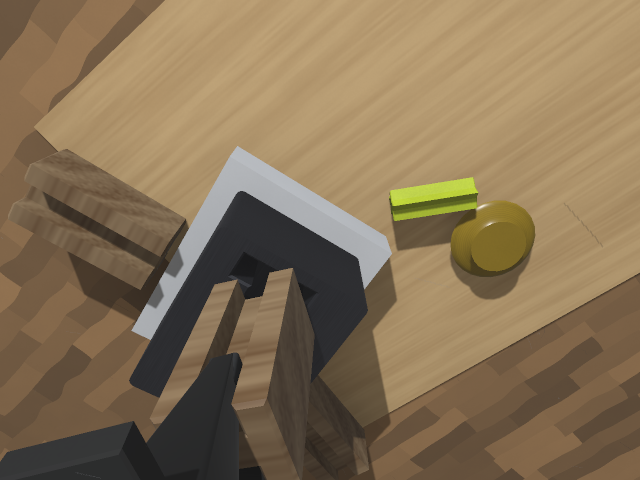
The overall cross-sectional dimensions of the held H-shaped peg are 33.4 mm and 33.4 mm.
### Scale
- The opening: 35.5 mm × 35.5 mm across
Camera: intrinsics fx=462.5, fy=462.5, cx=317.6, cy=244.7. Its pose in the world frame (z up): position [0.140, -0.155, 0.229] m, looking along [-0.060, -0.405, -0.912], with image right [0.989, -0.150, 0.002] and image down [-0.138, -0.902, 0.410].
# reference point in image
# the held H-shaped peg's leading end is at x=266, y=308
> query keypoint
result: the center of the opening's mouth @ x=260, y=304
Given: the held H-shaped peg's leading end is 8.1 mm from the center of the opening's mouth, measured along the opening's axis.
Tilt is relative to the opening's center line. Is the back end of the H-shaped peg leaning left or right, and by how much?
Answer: Left, 2°
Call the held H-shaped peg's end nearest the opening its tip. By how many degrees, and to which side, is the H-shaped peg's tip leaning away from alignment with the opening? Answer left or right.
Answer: 2 degrees, right
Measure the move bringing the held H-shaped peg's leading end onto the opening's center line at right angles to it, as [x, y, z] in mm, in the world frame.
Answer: [-3.9, -2.7, 0.0]
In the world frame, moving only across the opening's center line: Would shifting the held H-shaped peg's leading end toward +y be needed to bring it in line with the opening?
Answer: no
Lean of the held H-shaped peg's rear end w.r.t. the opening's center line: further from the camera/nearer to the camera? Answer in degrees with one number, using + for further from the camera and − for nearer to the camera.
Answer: +2
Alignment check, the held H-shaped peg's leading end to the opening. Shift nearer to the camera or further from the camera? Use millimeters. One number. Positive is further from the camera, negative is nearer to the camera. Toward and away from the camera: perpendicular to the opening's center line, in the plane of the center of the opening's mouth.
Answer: +3.9
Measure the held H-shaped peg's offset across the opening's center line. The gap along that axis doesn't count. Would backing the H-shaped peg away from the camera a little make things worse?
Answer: No
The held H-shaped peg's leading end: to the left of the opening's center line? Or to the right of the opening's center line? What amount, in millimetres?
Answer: 2.7 mm right
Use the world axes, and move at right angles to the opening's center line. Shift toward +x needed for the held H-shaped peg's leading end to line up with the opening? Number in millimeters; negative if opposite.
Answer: -3.9
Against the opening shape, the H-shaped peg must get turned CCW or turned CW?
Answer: CCW
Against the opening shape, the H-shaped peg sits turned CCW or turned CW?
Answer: CW
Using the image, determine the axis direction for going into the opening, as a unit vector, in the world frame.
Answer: [0.00, 0.00, -1.00]
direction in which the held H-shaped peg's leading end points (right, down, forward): [0.05, -0.43, 0.90]
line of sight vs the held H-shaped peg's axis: 34°
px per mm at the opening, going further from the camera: 1.9
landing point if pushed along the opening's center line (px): x=268, y=298
